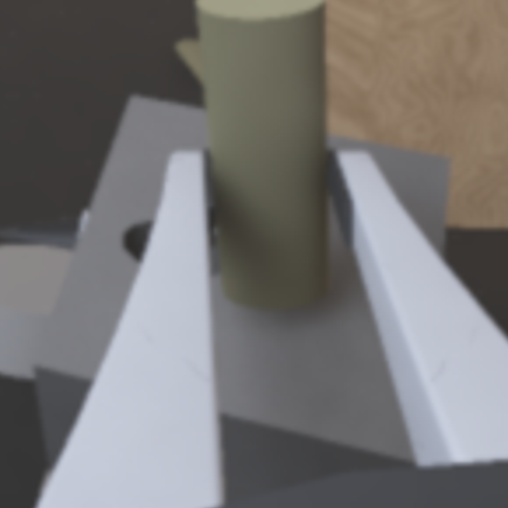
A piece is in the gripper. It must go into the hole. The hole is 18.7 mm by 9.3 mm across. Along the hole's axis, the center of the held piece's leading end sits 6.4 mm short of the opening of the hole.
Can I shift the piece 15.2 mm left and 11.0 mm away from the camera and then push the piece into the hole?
No. Tilt the piece's rear end 2.3° right, pivoting on its leading end. Roll it 14.9° clockwise, as seen from its rear end. Then make that move, and push it straight in.

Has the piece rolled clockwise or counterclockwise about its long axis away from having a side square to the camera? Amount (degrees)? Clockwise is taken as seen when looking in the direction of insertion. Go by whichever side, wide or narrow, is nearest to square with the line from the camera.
Counterclockwise, 1.3°

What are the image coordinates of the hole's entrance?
(177, 248)

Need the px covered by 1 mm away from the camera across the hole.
5.7

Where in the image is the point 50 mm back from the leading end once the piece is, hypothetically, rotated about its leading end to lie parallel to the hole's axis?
(279, 54)

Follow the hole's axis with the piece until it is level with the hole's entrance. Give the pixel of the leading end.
(275, 313)
